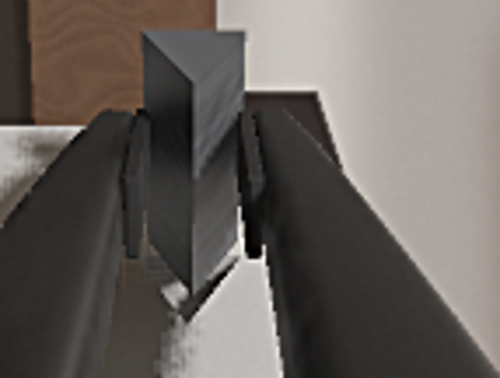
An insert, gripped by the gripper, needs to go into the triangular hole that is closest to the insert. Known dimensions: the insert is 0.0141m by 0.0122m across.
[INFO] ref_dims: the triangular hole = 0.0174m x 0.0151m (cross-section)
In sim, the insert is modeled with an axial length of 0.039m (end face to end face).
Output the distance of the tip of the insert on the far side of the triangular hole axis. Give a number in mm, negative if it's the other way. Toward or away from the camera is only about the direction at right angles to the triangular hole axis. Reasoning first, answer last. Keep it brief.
Tip at [192, 258], triangular hole at [187, 277]
Gap along the axis ≈ 3.7 mm
Pushed straight in, it lands at [192, 275]
Its miss has a component of 1.5 px farther from the camera
Scale that way ≈ 4.57 px/mm
Offset = 1.5 / 4.57 = 0.3 mm
Answer: 0.3

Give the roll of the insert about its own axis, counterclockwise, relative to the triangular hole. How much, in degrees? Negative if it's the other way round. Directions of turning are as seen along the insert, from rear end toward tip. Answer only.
0

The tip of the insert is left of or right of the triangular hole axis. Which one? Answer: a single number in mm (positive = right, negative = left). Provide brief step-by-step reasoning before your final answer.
Tip at [192, 258], triangular hole at [187, 277]
Gap along the axis ≈ 3.7 mm
Pushed straight in, it lands at [192, 275]
Its miss has a component of 4.7 px right
Scale that way ≈ 6.42 px/mm
Offset = 4.7 / 6.42 = 0.7 mm
Answer: 0.7
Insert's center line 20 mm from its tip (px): [193, 159]
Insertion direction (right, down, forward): [0.03, 0.84, 0.55]
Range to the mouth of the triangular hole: 17.2 cm
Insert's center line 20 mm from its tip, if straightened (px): [193, 159]
